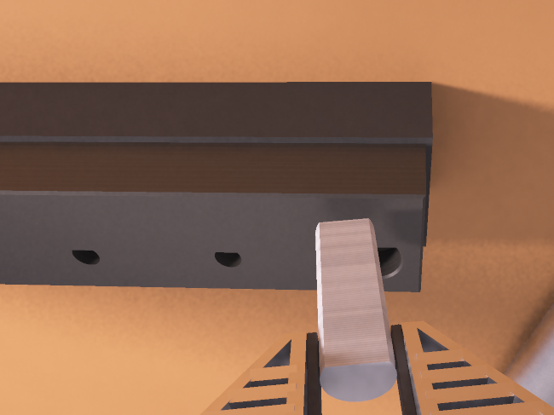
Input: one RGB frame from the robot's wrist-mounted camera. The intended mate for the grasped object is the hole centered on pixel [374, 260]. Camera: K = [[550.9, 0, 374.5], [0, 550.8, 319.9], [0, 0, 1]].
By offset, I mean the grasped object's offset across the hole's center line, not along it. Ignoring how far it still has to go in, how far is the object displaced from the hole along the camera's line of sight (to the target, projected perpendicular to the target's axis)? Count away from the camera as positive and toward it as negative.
-16.5 mm
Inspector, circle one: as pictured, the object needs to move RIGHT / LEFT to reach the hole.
Right
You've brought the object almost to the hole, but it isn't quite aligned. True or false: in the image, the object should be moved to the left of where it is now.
False
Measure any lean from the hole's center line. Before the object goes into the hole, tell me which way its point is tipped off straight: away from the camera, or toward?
Away
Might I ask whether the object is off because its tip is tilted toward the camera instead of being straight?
No
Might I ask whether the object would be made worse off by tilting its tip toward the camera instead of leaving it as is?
No
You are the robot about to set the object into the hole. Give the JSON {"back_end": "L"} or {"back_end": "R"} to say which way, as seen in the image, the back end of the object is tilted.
{"back_end": "R"}
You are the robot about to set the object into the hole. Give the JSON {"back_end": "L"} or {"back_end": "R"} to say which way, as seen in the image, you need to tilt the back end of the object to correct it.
{"back_end": "L"}
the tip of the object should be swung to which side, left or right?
right
